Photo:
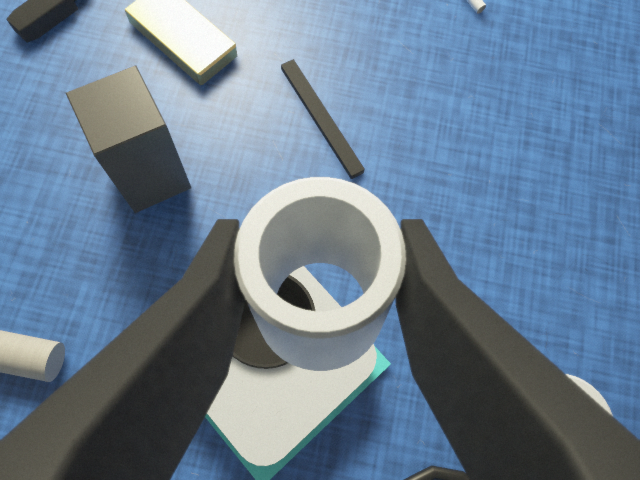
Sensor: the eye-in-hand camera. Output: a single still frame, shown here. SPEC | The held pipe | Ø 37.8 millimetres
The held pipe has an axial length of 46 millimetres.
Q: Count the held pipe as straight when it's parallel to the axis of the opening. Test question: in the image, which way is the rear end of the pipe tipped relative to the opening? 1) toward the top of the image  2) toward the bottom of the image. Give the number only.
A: 1
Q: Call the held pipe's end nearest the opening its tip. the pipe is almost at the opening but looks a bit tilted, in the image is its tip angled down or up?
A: its tip is angled down.
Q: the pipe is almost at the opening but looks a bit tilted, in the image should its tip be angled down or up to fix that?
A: its tip should be angled up.
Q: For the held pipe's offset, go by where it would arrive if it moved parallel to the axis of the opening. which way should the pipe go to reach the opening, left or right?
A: left
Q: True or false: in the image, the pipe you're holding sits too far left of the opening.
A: False
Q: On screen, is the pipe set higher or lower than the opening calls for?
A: lower
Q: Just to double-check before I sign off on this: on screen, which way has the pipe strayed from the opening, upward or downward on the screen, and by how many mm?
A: Downward, 8.9 mm
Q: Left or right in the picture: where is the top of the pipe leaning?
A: Left
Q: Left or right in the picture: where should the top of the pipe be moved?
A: Right
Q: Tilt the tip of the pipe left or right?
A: Left
